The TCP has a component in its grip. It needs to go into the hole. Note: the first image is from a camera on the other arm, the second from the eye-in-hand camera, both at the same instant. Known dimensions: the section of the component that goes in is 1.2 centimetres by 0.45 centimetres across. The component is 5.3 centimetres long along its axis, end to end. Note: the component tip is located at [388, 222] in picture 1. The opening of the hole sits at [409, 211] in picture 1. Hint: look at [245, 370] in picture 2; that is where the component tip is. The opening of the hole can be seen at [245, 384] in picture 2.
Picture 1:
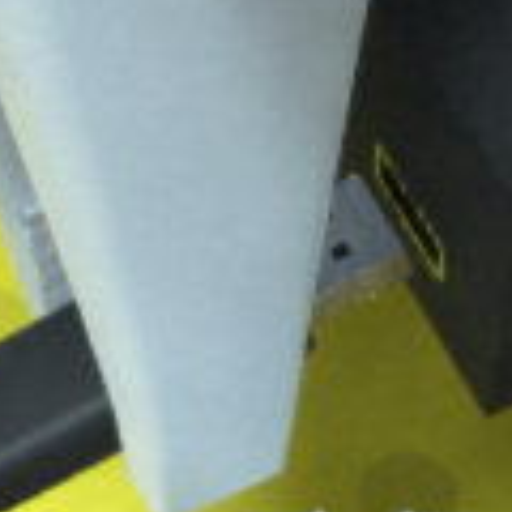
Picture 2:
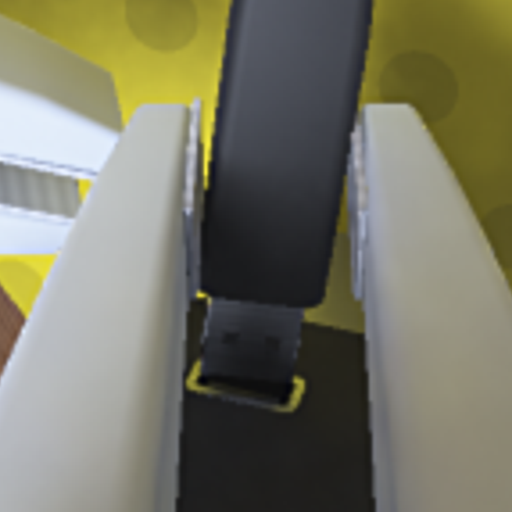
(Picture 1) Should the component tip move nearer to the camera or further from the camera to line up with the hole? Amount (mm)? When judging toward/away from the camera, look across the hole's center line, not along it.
Further, 0.1 mm
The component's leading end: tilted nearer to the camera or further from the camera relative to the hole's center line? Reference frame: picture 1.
Nearer
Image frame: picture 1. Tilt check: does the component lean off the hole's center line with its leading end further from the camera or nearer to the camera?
Nearer
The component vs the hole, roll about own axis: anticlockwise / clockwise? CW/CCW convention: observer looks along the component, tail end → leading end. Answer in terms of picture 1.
Anticlockwise
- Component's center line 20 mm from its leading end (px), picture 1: [210, 314]
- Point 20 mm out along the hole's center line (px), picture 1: [228, 294]
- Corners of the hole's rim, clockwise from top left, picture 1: [379, 150], [440, 248], [438, 272], [379, 177]
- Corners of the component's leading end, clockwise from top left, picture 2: [200, 356], [291, 366], [292, 384], [199, 373]
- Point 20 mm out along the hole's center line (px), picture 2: [254, 259]
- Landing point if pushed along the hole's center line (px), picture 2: [244, 384]
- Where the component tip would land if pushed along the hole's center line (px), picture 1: [409, 212]
